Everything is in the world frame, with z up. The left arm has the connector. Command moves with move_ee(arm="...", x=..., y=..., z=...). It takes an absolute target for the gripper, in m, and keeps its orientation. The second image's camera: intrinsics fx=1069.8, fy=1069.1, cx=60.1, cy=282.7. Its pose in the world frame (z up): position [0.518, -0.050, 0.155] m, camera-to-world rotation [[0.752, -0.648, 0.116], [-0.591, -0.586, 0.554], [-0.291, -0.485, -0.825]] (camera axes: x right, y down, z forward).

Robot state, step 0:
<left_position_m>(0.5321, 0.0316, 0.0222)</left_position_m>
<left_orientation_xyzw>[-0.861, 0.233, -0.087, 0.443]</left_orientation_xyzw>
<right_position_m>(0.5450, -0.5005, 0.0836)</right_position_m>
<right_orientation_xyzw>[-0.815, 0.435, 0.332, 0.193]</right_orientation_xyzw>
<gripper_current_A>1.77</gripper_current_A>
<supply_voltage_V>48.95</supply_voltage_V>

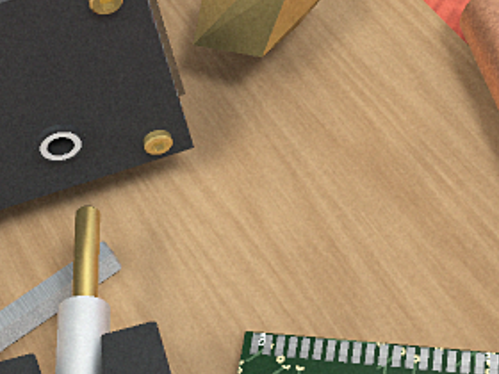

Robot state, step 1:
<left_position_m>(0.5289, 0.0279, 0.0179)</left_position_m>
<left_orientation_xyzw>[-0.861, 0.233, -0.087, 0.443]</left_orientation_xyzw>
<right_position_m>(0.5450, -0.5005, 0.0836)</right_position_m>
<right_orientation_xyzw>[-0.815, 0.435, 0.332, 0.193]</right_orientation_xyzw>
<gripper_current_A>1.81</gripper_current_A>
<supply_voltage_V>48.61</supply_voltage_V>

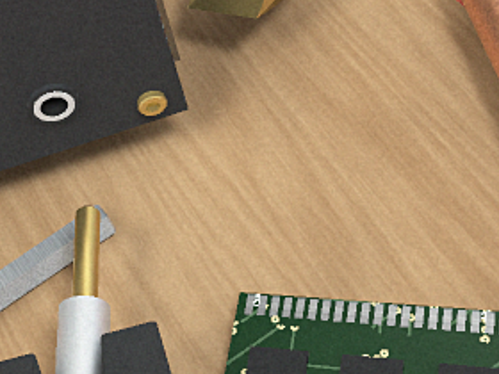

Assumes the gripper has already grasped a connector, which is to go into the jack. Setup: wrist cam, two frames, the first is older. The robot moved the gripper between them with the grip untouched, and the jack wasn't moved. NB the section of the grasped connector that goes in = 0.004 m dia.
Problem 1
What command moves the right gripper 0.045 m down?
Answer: move_ee(arm="right", x=0.5450, y=-0.5005, z=0.0386)
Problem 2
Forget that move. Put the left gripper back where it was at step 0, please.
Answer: move_ee(arm="left", x=0.5321, y=0.0316, z=0.0222)
